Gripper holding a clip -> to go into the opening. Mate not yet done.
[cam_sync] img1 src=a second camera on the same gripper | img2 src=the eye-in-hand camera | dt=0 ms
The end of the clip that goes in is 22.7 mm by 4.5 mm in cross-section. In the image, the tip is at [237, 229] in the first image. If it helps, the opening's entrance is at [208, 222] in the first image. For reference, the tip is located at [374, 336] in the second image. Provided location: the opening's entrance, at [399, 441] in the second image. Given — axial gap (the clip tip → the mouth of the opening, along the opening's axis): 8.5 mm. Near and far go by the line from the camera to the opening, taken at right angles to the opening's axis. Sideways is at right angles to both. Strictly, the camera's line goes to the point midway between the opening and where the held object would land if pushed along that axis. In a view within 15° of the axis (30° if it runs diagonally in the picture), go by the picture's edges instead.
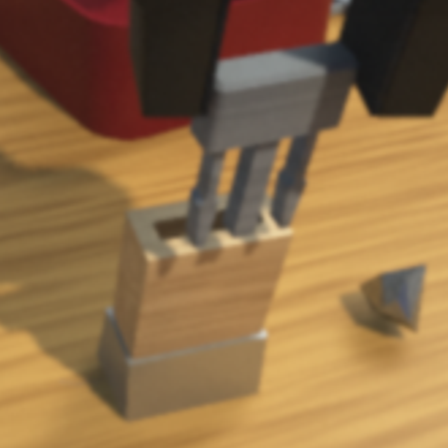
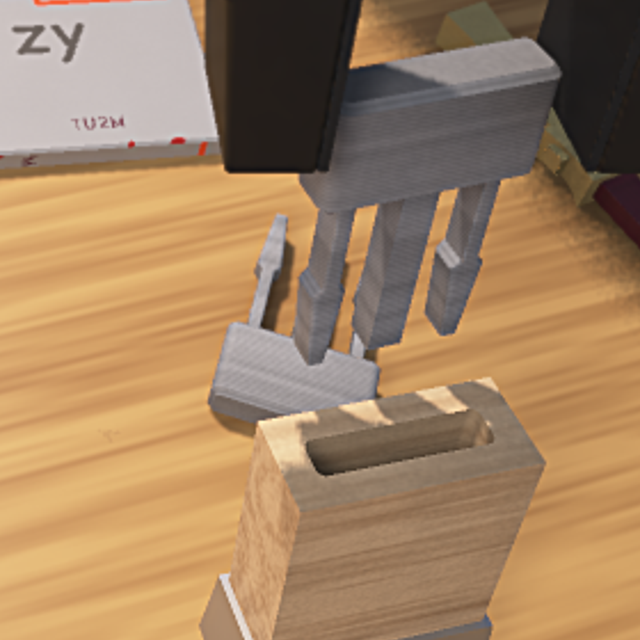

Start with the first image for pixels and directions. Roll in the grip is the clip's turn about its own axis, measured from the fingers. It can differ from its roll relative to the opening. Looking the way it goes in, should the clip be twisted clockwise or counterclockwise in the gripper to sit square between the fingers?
It should be twisted clockwise in the gripper.
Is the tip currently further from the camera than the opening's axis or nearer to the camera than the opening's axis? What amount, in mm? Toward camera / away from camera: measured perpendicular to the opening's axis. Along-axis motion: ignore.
nearer, 8 mm
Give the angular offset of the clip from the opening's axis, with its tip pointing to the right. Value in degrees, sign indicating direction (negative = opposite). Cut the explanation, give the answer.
0
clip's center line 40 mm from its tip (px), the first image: [280, 69]
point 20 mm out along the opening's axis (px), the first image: [224, 153]
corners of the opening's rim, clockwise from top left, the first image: [150, 222], [254, 203], [266, 222], [160, 241]
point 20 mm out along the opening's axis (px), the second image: [432, 331]
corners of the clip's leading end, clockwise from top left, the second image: [291, 340], [438, 308], [456, 333], [307, 366]
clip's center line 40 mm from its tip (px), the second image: [437, 82]
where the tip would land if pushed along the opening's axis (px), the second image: [363, 381]
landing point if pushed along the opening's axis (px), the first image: [230, 258]
